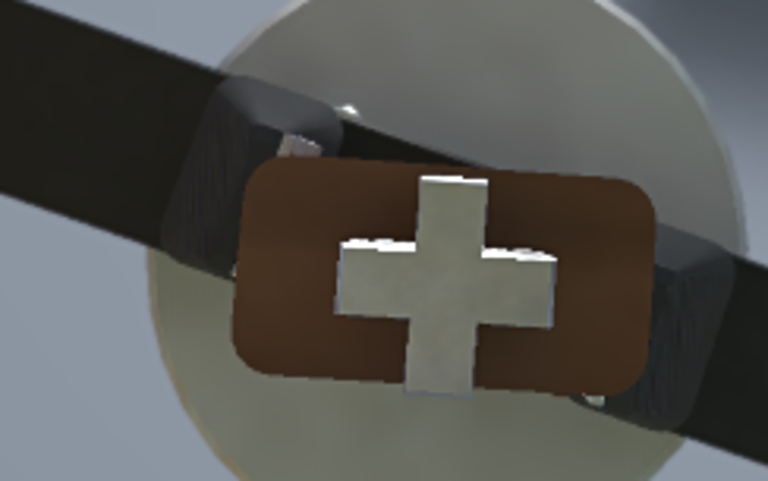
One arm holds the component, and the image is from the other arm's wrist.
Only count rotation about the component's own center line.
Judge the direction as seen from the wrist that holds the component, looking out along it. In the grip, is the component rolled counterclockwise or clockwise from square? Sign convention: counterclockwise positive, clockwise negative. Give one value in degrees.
-15
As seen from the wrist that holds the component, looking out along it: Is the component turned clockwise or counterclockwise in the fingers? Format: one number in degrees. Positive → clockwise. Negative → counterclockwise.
+15
